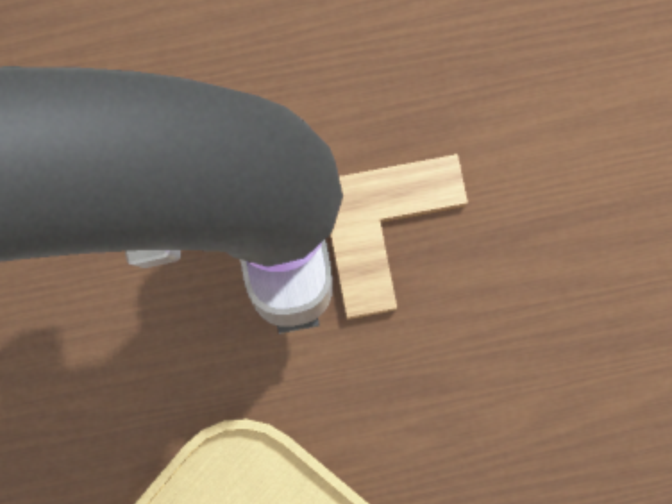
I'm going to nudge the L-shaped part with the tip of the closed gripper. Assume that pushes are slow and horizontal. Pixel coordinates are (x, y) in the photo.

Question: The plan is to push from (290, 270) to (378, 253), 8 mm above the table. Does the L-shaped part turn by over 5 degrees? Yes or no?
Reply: Yes

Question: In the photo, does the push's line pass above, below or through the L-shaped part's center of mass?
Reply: Below it

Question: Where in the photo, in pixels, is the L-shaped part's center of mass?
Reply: (381, 223)

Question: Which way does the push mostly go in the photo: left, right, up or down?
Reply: right
